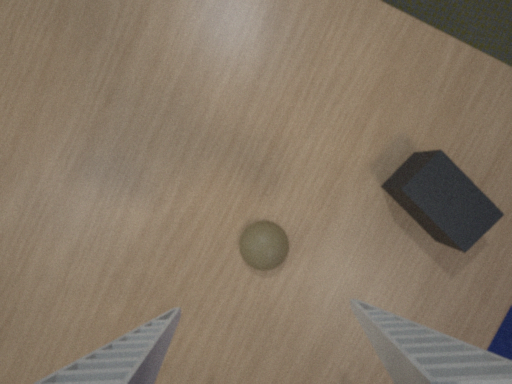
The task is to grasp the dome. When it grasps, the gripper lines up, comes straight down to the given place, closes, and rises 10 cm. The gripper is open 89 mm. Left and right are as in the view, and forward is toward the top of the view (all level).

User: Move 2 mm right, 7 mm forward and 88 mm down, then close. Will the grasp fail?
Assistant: Yes

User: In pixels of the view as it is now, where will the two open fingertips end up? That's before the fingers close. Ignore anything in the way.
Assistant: (208, 253) and (319, 248)

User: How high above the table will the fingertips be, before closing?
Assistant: 19 mm
